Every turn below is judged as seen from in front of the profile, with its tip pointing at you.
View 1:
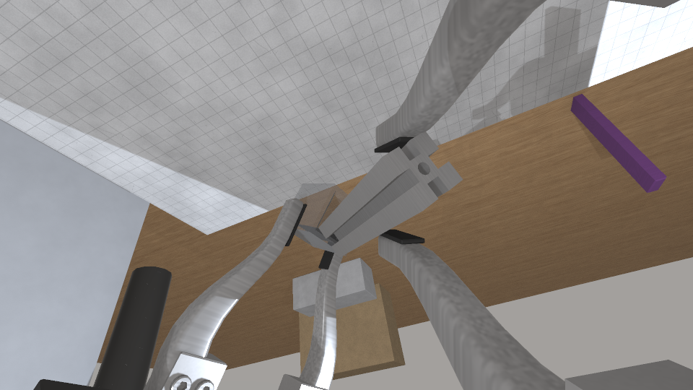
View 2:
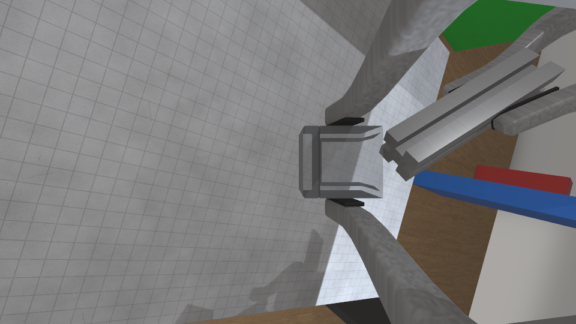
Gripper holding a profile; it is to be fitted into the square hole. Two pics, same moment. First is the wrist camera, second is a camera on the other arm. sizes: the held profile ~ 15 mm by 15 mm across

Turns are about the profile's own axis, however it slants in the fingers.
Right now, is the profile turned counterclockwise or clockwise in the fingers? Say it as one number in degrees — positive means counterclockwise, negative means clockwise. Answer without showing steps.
-29
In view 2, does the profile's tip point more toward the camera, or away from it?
Toward
